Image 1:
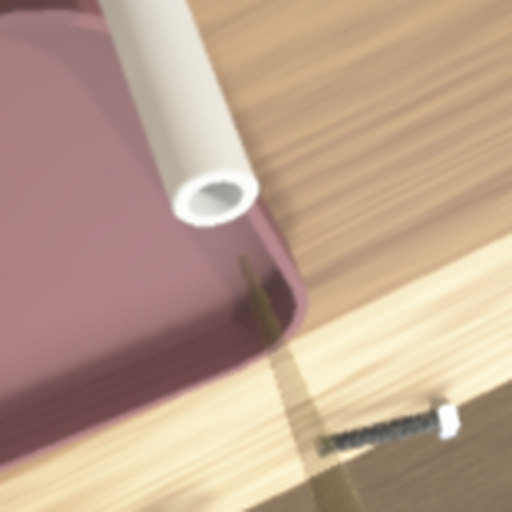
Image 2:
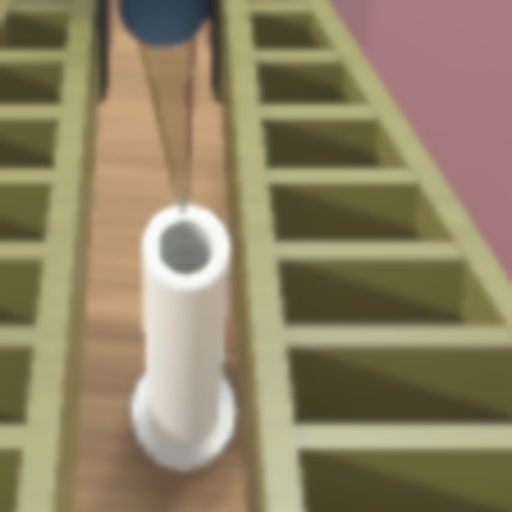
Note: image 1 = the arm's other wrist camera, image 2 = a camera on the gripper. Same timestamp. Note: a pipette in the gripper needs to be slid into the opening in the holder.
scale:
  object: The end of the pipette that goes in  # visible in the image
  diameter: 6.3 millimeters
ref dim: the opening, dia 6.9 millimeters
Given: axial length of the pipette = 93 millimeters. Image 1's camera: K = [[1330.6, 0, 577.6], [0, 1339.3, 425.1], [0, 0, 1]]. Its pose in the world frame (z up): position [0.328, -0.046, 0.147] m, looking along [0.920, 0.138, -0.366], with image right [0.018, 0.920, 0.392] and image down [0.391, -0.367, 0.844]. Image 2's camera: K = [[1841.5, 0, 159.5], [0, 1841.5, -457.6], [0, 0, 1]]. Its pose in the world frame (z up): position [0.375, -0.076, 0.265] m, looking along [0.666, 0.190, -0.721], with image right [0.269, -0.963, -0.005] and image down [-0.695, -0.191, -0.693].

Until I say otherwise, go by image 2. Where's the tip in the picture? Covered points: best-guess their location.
(182, 211)
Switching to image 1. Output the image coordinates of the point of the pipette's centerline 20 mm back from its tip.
(294, 393)
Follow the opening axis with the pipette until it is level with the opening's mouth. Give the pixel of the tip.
(220, 199)
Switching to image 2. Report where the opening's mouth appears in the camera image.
(185, 246)
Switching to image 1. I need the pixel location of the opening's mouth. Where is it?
(216, 199)
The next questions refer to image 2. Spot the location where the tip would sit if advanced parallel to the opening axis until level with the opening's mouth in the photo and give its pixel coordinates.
(182, 243)
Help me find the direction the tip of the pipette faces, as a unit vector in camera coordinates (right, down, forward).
[0.04, 0.63, 0.77]
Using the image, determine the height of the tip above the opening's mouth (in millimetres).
8.8 mm
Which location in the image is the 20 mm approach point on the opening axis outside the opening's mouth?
(186, 171)
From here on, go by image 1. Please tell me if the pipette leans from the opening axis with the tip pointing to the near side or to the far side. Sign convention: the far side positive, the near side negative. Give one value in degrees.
5
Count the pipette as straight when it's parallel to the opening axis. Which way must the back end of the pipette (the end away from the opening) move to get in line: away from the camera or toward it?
Away from the camera
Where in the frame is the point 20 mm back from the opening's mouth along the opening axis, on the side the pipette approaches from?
(267, 337)
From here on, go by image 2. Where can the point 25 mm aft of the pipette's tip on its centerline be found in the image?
(175, 128)
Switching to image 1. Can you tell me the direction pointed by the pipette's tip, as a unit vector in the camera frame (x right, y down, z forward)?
[-0.40, -0.80, 0.44]
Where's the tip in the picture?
(242, 258)
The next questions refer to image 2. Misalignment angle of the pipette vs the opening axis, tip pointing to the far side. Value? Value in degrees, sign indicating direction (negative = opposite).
5
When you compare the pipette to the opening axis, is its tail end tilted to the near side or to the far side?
near side
